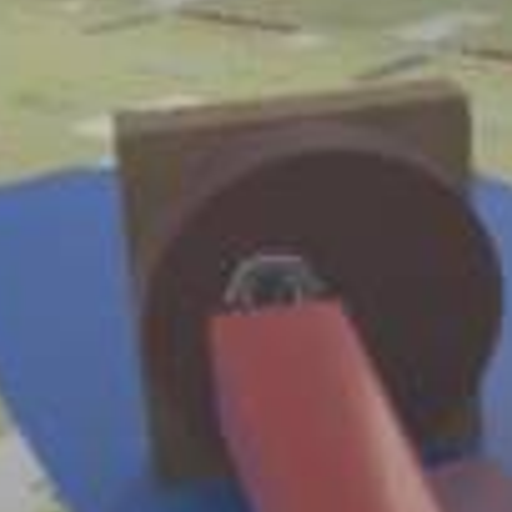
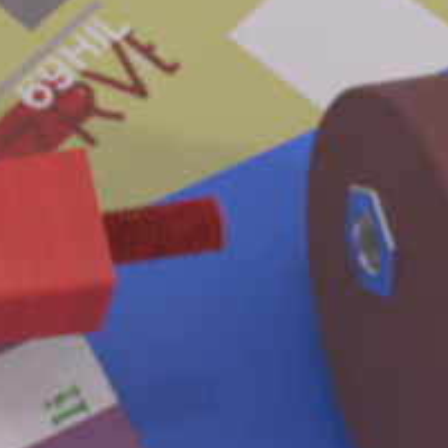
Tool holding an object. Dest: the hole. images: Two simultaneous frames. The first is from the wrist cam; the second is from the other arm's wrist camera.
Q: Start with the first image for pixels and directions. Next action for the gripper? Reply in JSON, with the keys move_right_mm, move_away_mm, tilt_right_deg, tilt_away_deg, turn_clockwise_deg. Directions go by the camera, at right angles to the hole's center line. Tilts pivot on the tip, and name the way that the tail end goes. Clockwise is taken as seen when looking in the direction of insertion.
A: {"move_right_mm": 4.3, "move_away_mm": 6.4, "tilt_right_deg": -1, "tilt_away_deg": 3, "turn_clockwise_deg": 0}
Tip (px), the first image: (264, 326)
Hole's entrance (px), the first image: (274, 296)
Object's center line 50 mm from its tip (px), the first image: (310, 433)
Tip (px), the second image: (217, 223)
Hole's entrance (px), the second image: (367, 241)
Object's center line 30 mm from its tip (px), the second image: (42, 248)
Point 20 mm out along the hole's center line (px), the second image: (254, 260)
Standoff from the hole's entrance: 25.8 mm
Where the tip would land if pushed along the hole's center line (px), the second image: (364, 198)
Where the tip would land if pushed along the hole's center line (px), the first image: (246, 279)
